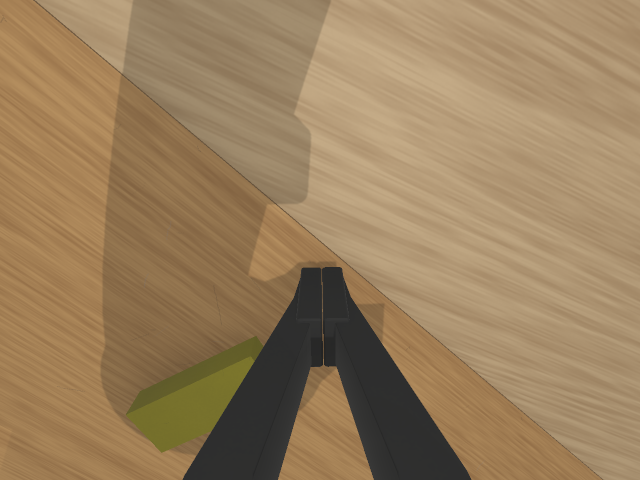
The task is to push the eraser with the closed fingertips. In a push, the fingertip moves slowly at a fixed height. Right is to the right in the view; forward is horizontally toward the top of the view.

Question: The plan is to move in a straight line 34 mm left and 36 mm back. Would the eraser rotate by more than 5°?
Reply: No.
